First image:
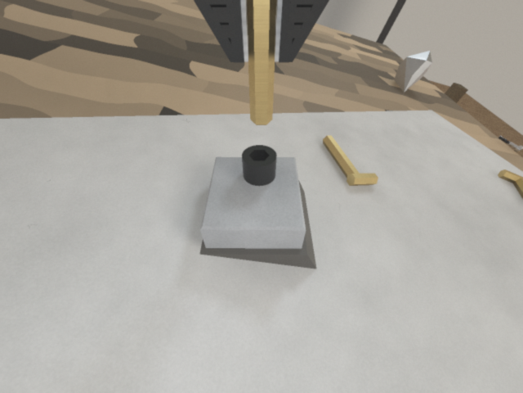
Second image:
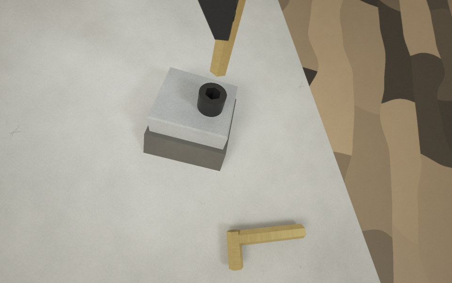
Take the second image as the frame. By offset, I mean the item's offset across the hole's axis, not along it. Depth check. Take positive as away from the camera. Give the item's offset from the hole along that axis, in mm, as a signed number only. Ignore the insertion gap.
-1

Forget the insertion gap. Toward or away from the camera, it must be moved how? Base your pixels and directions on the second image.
Away from the camera
